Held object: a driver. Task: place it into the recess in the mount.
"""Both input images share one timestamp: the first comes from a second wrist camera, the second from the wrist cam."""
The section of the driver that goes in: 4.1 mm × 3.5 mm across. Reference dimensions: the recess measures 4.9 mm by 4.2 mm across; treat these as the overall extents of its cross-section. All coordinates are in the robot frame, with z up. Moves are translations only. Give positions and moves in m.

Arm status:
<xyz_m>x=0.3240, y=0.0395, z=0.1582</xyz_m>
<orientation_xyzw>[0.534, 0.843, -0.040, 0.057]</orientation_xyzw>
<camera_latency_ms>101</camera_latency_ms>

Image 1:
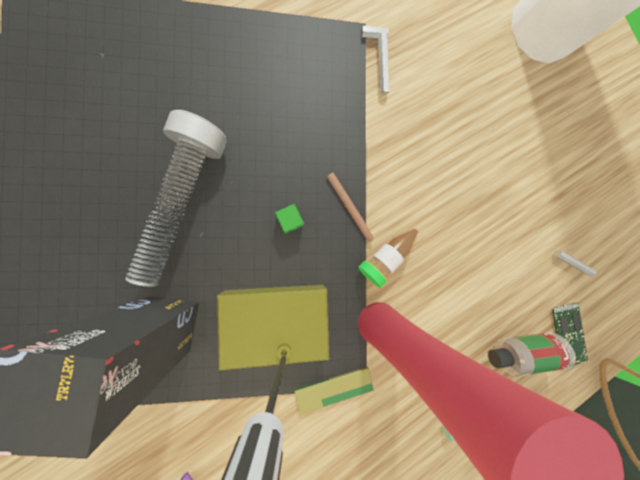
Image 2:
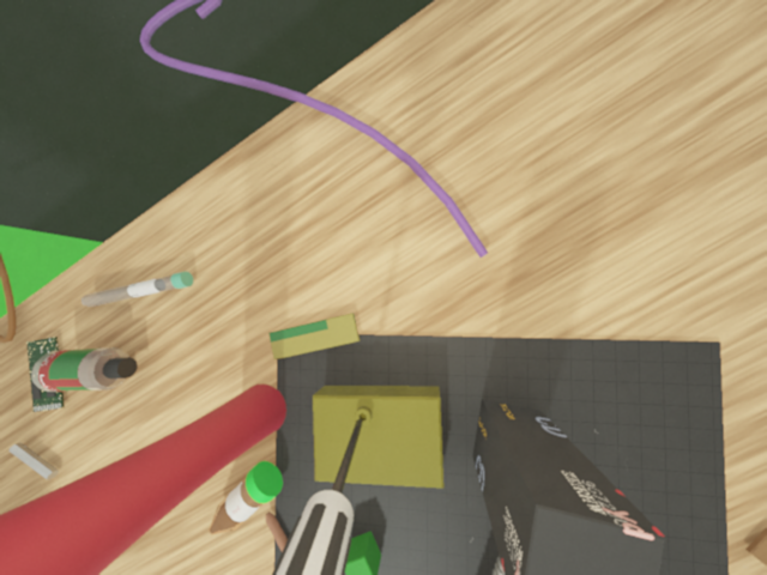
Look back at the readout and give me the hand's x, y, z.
x=0.3240, y=0.0395, z=0.1582
